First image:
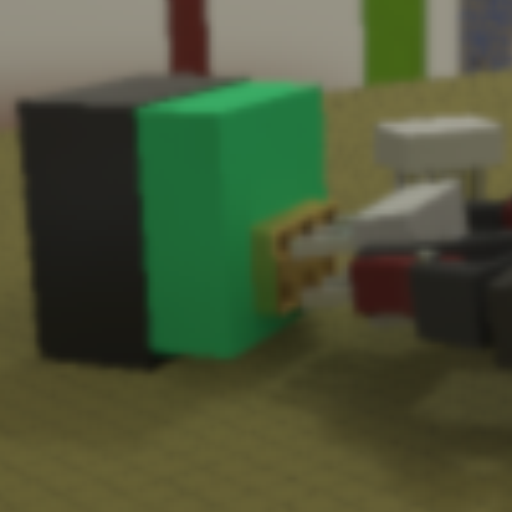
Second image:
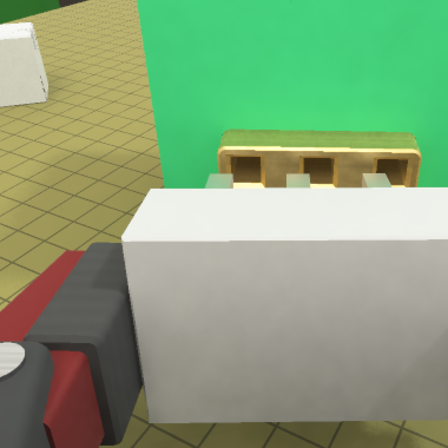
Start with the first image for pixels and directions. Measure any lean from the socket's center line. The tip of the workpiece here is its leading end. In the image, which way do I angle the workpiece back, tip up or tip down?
Tip up
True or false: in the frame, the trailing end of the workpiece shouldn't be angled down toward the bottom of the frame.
False
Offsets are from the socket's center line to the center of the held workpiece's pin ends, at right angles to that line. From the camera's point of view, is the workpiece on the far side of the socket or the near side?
The near side
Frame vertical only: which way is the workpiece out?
Toward the bottom
